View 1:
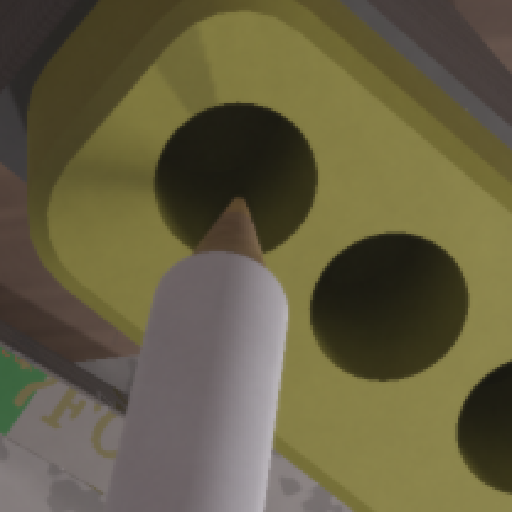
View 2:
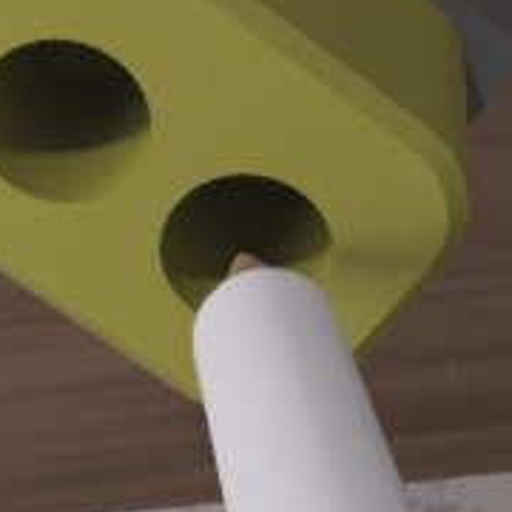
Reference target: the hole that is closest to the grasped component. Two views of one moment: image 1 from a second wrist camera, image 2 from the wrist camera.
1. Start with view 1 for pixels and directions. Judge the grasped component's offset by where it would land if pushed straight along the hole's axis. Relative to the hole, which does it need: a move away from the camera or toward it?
toward
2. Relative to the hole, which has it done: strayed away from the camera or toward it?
away
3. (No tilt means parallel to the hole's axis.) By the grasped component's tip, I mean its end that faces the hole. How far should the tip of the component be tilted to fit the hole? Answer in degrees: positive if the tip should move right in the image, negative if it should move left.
-12°
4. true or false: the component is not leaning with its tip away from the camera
true
